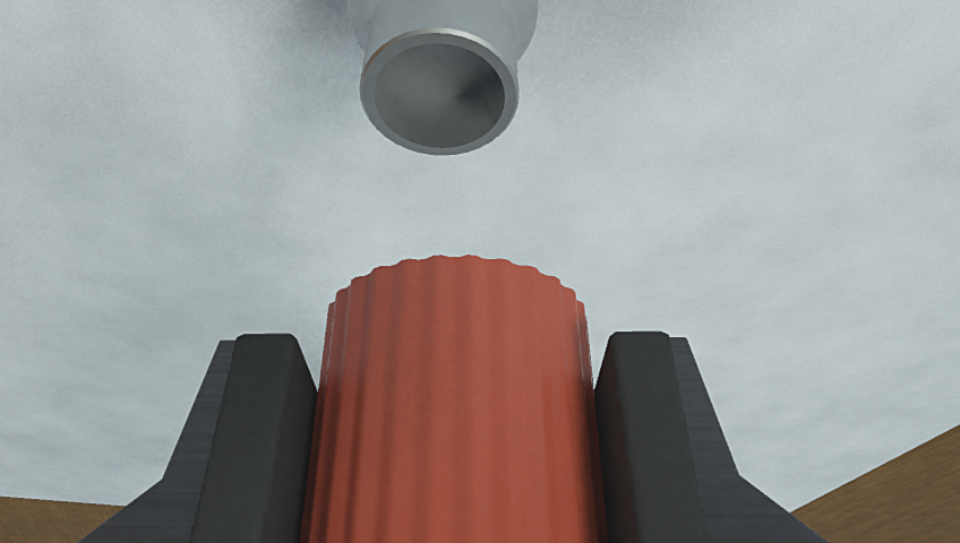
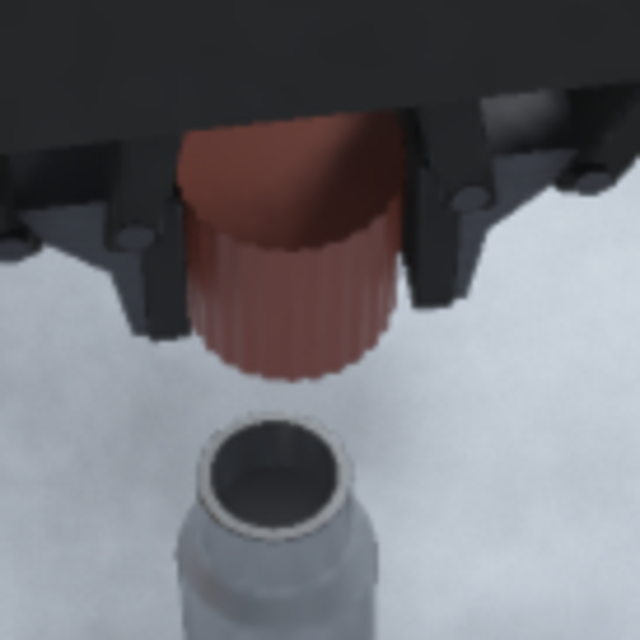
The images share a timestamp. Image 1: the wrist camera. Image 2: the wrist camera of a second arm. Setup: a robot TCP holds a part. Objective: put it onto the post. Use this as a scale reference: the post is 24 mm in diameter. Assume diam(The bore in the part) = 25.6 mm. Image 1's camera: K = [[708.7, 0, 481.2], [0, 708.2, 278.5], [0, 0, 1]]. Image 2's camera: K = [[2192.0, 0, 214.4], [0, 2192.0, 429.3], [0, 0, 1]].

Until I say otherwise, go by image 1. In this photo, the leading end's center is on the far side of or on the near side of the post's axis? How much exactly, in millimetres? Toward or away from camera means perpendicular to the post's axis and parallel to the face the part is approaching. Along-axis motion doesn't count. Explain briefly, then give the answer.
Image 1: leading end at [457, 325], post at [439, 99]
Image 2: leading end at [290, 291], post at [274, 473]
Let g be the gap along the axis, d the offset away from image 1's camera, and s the offset to the right in image 1
s ≈ 3.1 mm
In image 1 it looks 24.8 mm out along the axis: 0.64 g + 0.77 d - 0.02 s = 24.8
In image 2 it looks 24.8 mm out along the axis: 0.55 g - 0.84 d + 0.04 s = 24.8
Solving: g = 41.5 mm, d = -2.2 mm
=> 2.2 mm to the near side
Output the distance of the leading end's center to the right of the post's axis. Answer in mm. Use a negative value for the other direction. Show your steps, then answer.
Leading end at [457, 325], post at [439, 99]
Gap along the axis ≈ 41.7 mm
Pushed straight on, it lands at [460, 88]
Its miss has a component of 20.8 px right
Scale that way ≈ 6.7 px/mm
Offset = 20.8 / 6.7 = 3.1 mm
=> 3.1
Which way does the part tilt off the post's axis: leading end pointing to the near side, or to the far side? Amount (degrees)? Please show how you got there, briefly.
Leading end at [457, 325]
20 mm back along its center line: [455, 504]
If it were straight, that would be at [455, 500]
The difference has a component of 5.4 px to the far side
At about 3.48 px/mm, that's 5.4 / 3.48 = 1.6 mm
Its back end leans asin(1.6 / 20) = 5° that way, so its leading end points to the near side
=> 5° to the near side
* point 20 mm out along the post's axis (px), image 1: [435, 197]
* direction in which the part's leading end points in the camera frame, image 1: [-0.01, -0.85, 0.53]
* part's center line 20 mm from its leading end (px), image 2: [290, 205]
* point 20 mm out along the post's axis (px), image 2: [271, 397]
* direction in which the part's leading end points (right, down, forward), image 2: [0.03, 0.50, 0.87]
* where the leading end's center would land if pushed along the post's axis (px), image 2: [293, 460]
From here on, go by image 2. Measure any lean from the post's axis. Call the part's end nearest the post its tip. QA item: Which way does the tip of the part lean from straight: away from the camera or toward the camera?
The tip leans 4° away from the camera.
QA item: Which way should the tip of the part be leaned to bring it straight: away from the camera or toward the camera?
The tip should be leaned 4° toward the camera.
